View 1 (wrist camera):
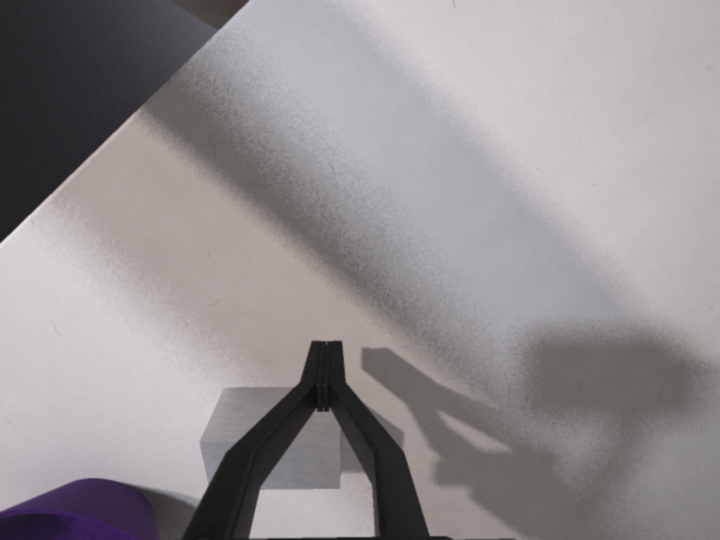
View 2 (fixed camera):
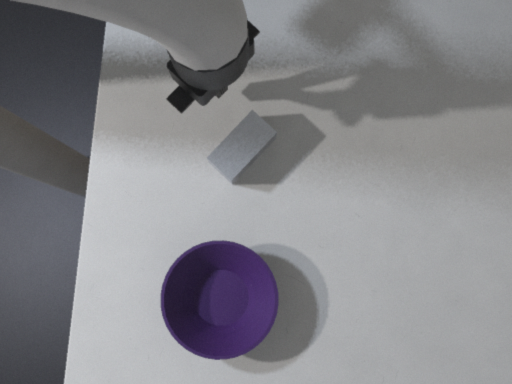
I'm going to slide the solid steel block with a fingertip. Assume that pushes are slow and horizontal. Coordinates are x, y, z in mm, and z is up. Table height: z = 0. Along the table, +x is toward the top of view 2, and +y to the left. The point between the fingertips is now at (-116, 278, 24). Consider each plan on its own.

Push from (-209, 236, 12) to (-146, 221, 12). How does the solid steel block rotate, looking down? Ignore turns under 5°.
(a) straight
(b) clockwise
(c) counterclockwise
c

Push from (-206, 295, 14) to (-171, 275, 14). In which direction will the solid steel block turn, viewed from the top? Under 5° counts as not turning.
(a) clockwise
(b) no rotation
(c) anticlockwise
a

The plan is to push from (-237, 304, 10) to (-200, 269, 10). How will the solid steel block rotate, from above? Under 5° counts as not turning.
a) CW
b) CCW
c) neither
c

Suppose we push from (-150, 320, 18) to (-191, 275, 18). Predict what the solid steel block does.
It slides, and turns counterclockwise by about 20° (seen from above).

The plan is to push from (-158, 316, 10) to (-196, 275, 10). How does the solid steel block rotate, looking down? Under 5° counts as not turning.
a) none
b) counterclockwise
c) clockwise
b

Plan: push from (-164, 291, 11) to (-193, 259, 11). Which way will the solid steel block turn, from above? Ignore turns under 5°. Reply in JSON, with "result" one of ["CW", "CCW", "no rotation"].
{"result": "CCW"}

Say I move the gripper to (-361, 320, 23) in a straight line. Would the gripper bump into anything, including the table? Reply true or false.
true

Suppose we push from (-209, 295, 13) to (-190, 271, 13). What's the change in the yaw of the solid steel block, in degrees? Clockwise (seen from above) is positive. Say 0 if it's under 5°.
0

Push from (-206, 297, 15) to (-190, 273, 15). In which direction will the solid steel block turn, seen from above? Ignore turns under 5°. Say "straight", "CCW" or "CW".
straight

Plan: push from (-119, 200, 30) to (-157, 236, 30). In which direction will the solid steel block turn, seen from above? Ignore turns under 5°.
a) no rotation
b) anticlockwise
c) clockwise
a

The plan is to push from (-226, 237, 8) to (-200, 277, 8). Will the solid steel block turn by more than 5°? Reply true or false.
true

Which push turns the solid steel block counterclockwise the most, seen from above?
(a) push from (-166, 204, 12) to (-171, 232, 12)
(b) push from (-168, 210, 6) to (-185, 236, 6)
(a)

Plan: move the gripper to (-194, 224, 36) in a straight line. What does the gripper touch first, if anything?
The solid steel block

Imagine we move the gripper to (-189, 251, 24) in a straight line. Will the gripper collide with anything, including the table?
Yes.
